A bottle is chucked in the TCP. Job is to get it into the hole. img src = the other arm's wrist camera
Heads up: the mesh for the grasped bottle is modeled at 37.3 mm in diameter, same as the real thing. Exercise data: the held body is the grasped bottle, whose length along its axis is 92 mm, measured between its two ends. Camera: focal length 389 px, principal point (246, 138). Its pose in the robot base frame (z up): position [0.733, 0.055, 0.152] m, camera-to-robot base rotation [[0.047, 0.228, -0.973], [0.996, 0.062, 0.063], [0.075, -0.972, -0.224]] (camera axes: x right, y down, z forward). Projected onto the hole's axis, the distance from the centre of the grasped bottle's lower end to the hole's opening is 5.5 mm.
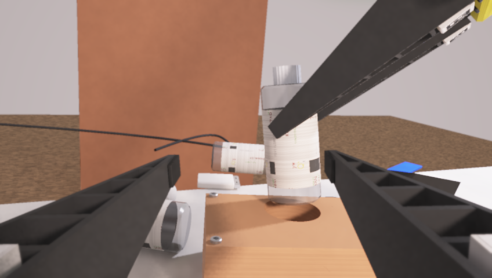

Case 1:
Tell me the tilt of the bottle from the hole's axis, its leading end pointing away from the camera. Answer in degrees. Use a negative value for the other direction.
-4.9

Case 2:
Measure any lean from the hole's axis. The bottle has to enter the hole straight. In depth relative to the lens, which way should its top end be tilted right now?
Toward the lens

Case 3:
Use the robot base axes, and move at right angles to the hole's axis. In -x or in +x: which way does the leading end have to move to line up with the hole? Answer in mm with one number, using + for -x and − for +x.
-6.2

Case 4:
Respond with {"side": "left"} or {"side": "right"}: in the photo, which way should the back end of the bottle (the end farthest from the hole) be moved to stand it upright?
{"side": "right"}

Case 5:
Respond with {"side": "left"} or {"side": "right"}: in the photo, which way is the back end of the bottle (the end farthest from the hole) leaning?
{"side": "left"}

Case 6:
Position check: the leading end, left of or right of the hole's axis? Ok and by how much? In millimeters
0.9 mm right

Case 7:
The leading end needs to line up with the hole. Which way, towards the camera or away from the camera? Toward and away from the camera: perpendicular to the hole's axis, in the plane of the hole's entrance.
Towards

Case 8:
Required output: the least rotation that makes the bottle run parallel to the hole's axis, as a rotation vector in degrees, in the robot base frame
[-8, 7, 0]

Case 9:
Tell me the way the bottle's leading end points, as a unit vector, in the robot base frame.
[0.12, 0.14, -0.98]

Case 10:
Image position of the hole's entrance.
(292, 209)

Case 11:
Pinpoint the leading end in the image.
(294, 198)

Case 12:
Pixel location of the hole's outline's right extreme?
(320, 213)

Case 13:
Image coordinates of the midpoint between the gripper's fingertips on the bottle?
(286, 129)

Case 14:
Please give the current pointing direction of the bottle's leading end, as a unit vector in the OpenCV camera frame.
[0.08, 0.99, 0.12]

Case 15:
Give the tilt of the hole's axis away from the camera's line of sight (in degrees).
67.5

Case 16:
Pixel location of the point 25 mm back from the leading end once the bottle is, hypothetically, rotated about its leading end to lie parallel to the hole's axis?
(298, 164)

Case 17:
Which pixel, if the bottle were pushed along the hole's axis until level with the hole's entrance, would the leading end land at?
(293, 206)

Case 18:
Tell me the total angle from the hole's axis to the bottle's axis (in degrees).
10.7
